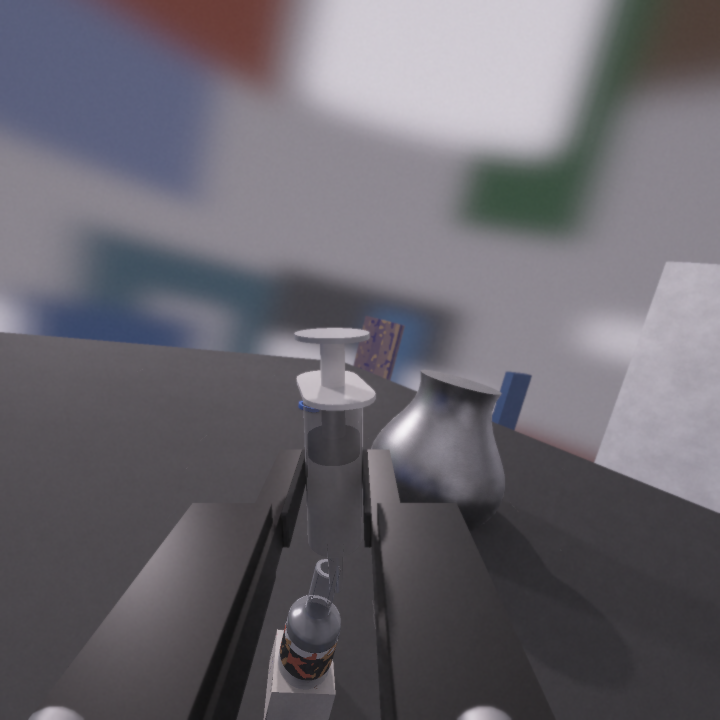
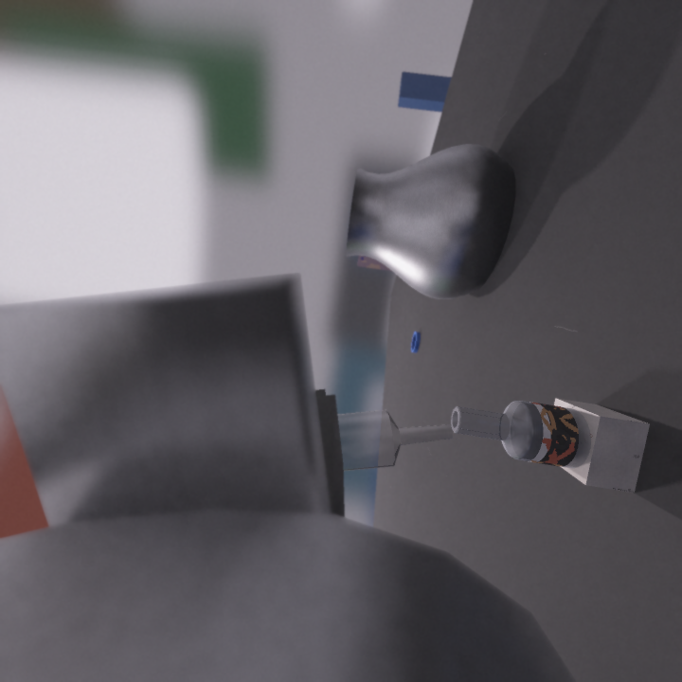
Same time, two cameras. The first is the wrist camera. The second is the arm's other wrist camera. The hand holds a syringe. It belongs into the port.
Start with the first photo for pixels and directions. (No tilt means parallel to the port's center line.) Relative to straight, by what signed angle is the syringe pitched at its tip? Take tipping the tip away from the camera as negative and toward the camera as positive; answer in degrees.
-6°
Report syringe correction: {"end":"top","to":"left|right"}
{"end":"top","to":"right"}
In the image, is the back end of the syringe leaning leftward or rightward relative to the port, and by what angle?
Leftward, 13°
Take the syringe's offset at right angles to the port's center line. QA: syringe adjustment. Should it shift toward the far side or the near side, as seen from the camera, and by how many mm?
Far side, 15.2 mm
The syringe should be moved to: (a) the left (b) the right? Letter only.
a
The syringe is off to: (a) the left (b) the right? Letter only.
b
